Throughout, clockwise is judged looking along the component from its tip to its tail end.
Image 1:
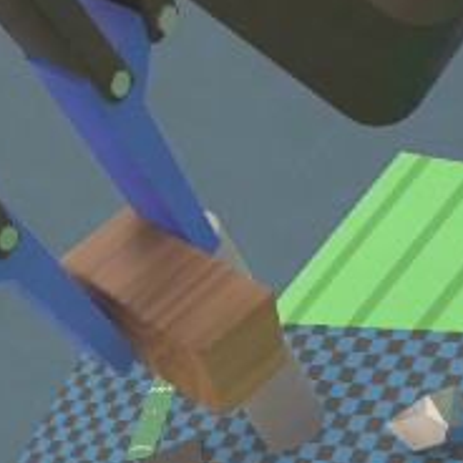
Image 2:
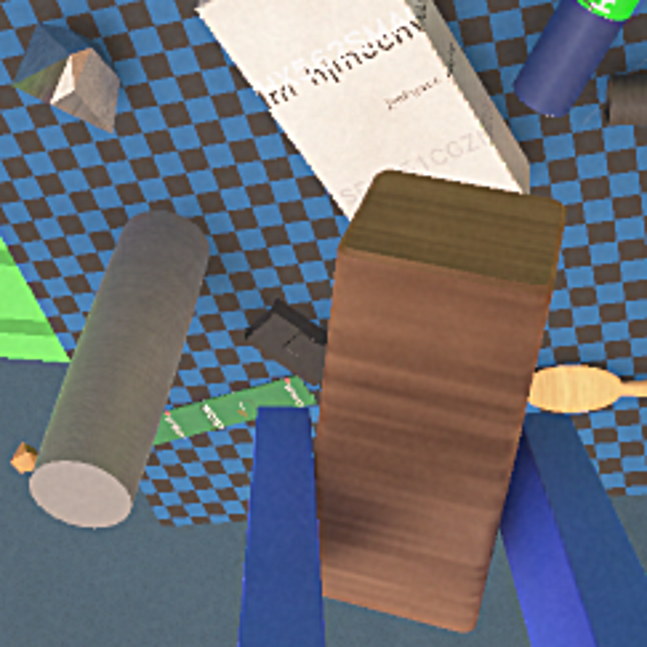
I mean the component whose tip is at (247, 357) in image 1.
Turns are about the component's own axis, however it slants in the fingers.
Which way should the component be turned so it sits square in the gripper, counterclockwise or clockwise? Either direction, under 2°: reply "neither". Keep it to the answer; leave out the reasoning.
Counterclockwise

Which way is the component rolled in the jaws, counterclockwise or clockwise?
Clockwise
